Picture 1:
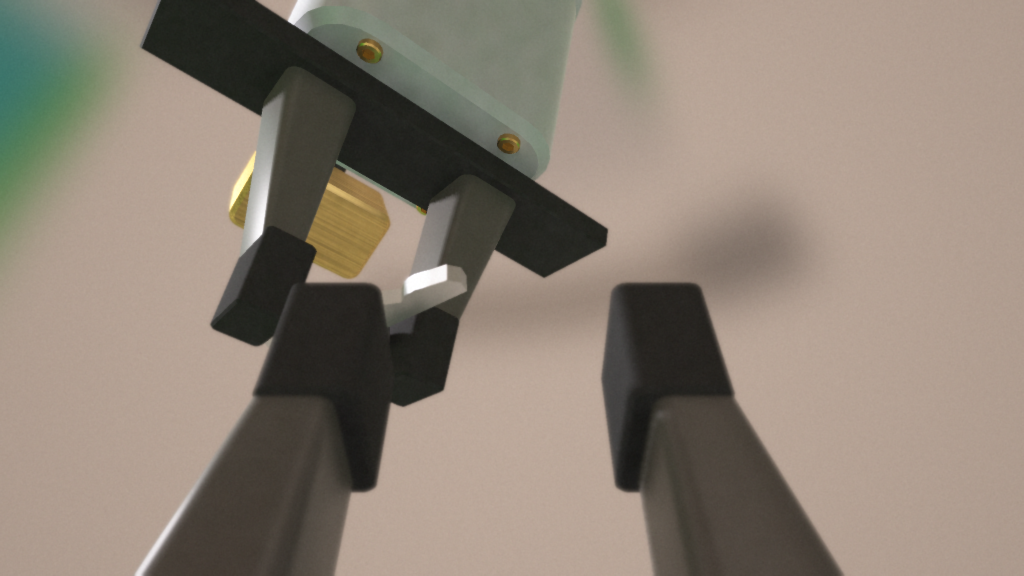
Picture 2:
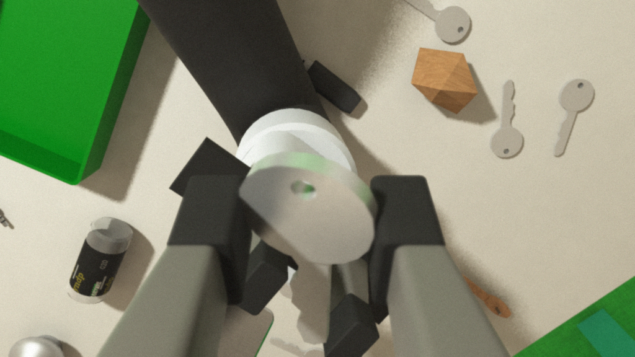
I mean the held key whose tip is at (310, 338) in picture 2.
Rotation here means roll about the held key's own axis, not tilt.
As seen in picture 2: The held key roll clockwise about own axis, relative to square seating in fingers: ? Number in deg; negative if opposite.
16.8

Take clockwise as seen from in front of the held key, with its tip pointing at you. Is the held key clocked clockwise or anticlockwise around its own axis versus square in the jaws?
anticlockwise

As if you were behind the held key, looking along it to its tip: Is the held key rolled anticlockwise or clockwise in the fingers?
clockwise
